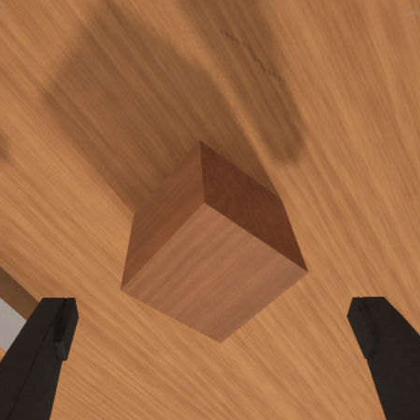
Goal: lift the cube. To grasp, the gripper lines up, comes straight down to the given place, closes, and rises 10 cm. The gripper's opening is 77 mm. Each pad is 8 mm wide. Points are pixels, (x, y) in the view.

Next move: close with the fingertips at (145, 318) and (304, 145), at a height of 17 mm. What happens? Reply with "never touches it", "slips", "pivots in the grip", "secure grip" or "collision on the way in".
secure grip
